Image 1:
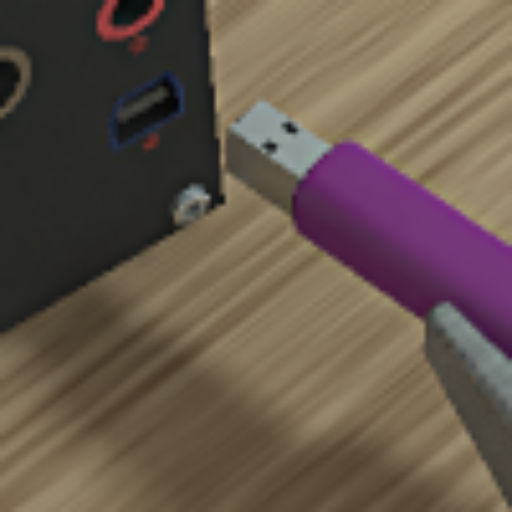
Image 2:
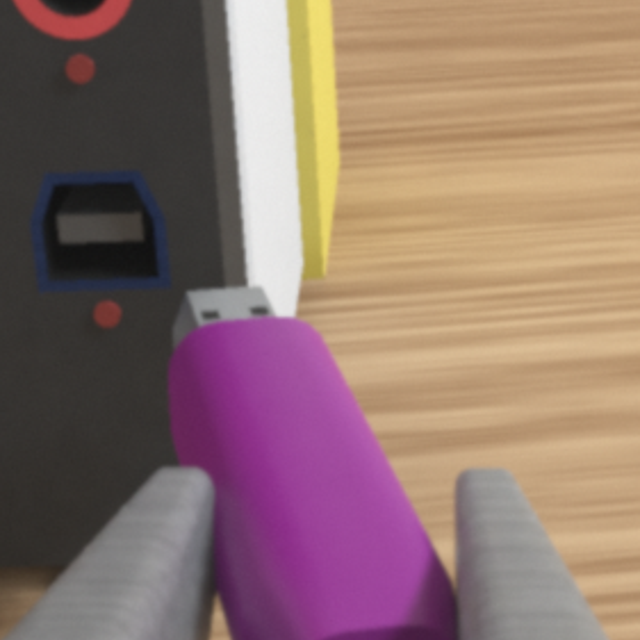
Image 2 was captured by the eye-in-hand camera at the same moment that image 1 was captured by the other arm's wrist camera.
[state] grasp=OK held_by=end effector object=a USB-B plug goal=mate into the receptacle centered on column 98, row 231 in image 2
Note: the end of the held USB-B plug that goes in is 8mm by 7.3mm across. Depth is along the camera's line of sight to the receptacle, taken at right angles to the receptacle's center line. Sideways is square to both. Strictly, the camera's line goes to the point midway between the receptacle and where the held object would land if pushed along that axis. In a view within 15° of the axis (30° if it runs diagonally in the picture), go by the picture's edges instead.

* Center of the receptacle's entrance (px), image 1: x=145, y=109
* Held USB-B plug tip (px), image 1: x=245, y=131
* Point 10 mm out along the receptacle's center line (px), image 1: x=193, y=167
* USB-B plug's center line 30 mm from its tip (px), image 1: x=442, y=267
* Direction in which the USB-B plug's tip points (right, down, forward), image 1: [-0.72, -0.45, 0.52]
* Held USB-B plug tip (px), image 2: x=226, y=333
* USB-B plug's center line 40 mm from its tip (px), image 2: x=324, y=578
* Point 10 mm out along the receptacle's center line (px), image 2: x=76, y=280
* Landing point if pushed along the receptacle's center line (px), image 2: x=233, y=304
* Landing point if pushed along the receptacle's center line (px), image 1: x=218, y=99
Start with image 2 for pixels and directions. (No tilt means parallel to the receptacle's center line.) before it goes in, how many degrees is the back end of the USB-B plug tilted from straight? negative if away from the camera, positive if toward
+7°
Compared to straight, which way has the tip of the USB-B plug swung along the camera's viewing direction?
Away from the camera
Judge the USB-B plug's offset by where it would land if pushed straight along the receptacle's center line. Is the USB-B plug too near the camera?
No
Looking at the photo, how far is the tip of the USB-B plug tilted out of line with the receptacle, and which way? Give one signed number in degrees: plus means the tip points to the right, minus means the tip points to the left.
-12°
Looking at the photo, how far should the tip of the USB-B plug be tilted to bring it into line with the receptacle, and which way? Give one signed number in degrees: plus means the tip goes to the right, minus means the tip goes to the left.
12°
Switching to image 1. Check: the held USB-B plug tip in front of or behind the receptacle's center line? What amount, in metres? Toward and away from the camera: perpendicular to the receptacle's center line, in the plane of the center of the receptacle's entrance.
Behind, 0.0091 m
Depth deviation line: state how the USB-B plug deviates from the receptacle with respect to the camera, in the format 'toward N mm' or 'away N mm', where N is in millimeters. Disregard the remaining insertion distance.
away 9.1 mm
